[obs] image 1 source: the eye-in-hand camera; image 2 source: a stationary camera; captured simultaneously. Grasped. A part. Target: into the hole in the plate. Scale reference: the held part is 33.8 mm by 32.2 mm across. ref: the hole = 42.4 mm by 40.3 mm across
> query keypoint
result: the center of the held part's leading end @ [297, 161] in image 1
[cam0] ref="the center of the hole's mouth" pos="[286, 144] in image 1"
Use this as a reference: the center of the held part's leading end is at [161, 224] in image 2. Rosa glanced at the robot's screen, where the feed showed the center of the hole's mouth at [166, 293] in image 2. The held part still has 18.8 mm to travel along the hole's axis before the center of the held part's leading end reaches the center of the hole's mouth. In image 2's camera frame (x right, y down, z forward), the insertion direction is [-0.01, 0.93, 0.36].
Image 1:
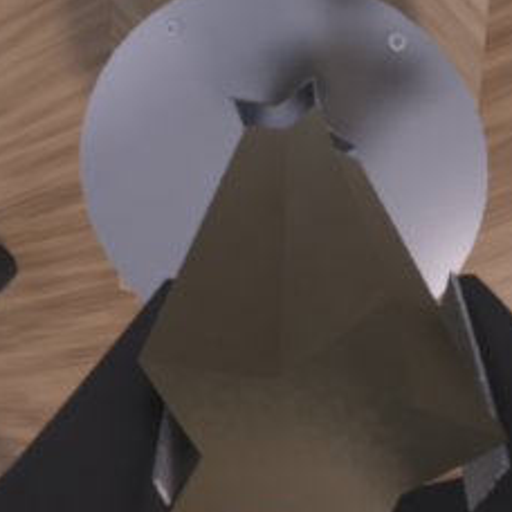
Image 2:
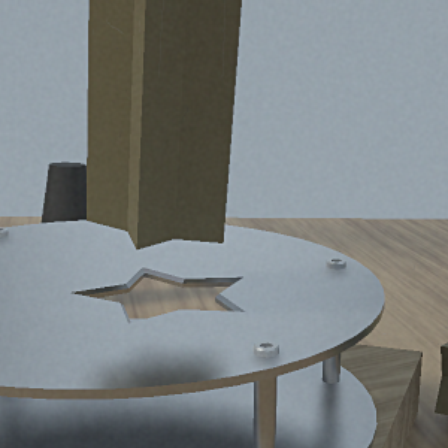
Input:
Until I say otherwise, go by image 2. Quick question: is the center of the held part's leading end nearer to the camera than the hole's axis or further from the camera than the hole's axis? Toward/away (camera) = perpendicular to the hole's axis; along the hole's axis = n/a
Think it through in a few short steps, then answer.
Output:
Image 2: tip at [161, 224], hole at [166, 293]
Image 1: tip at [297, 161], hole at [286, 144]
Let g be the gap along the axis, d the offset away from image 2's camera, and s the offset to the right in image 2
s ≈ -0.9 mm
In image 2 it looks 16.5 mm out along the axis: 0.95 g + 0.3 d = 16.5
In image 1 it looks 4.5 mm across the axis (right is positive): -0.8 d - 0.6 s = 4.5
Solving: g = 18.9 mm, d = -4.9 mm
=> nearer
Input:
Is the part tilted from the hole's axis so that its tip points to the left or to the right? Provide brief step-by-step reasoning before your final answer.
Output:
Tip at [161, 224]
30 mm back along its center line: [167, 99]
If it were straight, that would be at [159, 95]
The difference has a component of 7.8 px to the right
At about 4.41 px/mm, that's 7.8 / 4.41 = 1.8 mm
Its tail end leans asin(1.8 / 30) = 3° that way, so its tip points to the left
=> left
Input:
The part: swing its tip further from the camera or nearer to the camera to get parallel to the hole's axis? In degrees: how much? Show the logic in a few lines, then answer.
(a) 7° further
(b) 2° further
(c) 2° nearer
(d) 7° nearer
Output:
If it were straight, the part would be seen about 76° from end-on
It's seen about 69° from end-on
Its tail end leans 76 - 69 = 7° nearer to the camera, so its tip points further from the camera
=> d
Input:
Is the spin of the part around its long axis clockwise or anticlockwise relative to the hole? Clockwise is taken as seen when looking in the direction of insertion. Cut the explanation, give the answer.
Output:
anticlockwise
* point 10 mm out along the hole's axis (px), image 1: [283, 153]
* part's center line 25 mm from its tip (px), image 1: [298, 185]
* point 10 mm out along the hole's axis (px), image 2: [165, 254]
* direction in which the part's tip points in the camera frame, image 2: [-0.07, 0.88, 0.47]
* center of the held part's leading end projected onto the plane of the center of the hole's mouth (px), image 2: [162, 299]
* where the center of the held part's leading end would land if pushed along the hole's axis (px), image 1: [301, 142]
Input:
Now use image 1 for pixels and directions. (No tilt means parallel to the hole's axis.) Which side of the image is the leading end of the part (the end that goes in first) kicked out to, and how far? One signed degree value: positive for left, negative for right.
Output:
4°
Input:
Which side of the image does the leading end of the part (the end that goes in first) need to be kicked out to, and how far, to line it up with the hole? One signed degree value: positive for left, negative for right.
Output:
-4°
